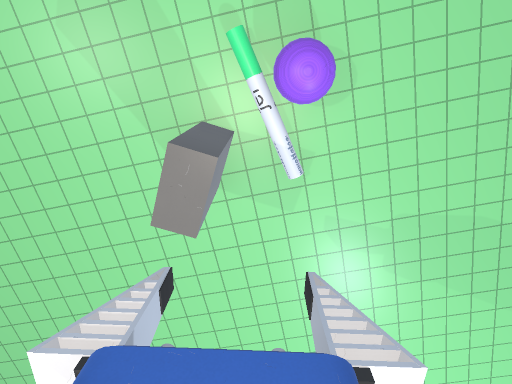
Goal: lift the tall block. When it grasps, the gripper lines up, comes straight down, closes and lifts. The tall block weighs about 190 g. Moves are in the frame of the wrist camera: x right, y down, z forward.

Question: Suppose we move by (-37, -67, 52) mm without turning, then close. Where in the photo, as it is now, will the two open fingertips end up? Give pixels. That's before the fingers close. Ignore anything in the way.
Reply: (140, 161) and (239, 164)

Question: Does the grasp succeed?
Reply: Yes.
